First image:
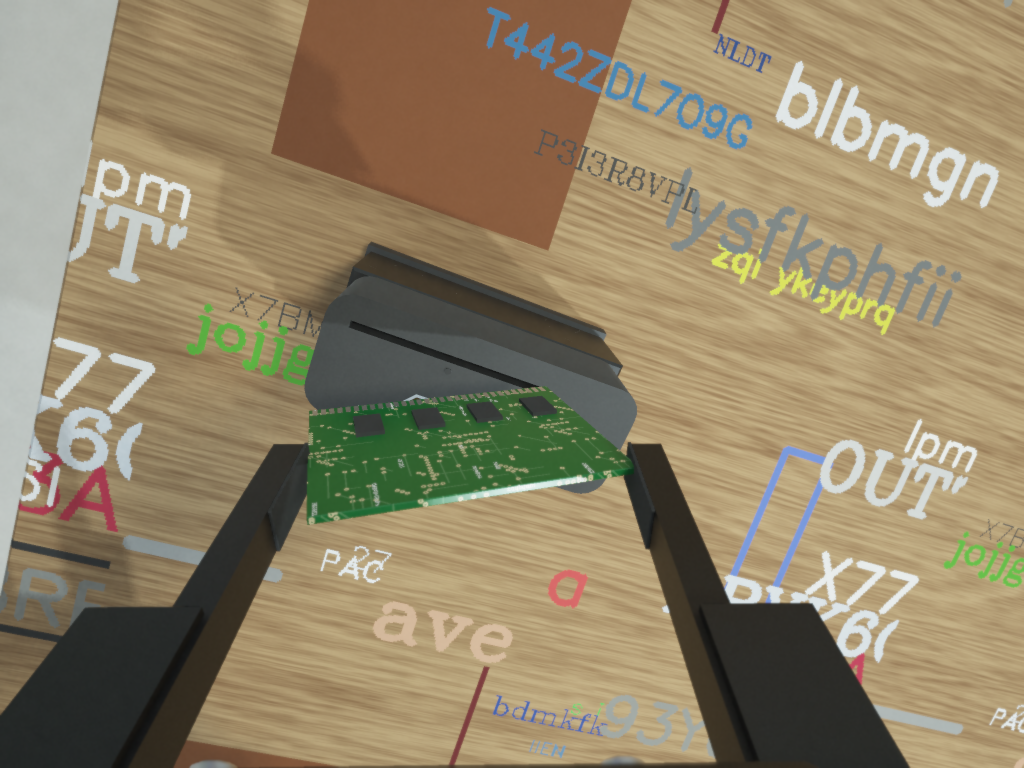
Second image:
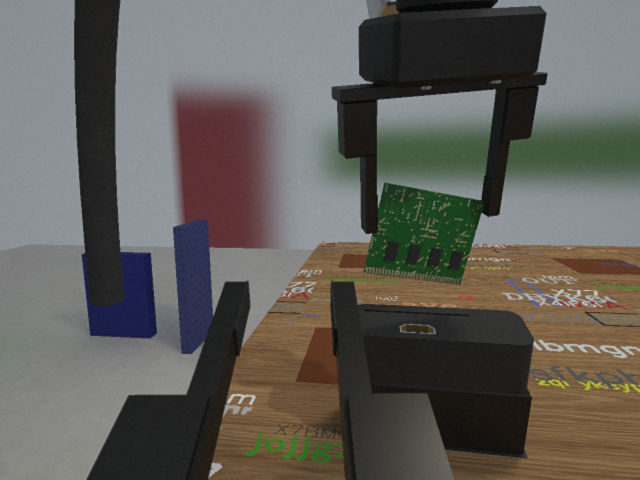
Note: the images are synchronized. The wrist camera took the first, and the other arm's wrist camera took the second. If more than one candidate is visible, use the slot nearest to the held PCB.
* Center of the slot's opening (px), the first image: (452, 359)
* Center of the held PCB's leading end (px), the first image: (434, 400)
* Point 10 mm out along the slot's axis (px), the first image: (451, 370)
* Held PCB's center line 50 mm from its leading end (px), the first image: (482, 486)
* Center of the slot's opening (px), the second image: (415, 312)
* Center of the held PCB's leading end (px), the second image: (413, 278)
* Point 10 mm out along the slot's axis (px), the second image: (416, 298)
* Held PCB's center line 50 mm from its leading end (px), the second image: (434, 197)
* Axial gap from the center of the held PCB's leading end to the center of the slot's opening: 25.1 mm
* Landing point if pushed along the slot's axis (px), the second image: (411, 316)
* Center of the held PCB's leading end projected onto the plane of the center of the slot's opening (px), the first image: (438, 370)
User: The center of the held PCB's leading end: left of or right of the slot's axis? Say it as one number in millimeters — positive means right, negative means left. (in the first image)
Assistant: -3.6
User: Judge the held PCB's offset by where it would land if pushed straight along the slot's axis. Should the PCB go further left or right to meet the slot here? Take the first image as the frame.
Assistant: right
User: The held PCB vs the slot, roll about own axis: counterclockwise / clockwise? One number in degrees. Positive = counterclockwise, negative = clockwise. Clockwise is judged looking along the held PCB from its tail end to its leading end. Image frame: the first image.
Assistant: 21
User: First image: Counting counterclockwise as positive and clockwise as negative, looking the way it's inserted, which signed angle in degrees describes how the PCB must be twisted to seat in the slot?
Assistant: -21°
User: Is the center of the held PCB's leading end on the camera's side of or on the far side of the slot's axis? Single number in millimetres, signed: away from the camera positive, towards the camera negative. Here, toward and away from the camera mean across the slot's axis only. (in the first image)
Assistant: 3.9
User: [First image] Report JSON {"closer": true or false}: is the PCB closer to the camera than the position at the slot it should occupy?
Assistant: {"closer": false}
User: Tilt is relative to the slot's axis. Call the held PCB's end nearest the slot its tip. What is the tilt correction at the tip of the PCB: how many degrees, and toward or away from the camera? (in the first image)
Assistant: 3° toward the camera
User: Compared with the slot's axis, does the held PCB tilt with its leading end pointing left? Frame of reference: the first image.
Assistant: Yes
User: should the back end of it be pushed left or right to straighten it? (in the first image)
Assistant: left
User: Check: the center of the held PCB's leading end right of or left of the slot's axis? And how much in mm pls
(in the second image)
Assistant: Left, 2.4 mm
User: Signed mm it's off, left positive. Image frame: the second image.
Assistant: 2.4 mm
